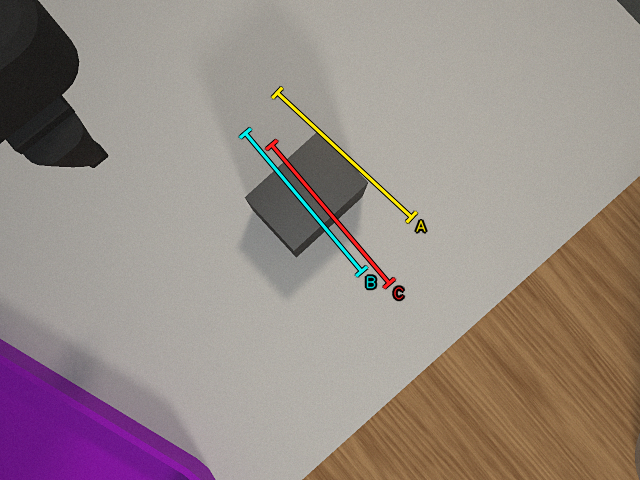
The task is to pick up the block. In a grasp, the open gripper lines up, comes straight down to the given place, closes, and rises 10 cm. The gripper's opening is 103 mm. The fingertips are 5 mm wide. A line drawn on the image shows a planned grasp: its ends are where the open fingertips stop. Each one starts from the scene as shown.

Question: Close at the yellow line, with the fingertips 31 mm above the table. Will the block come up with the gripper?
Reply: No.

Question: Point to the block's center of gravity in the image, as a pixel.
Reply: [307, 197]

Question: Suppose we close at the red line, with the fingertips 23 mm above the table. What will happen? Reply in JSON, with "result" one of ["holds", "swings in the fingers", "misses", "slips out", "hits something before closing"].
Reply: {"result": "holds"}
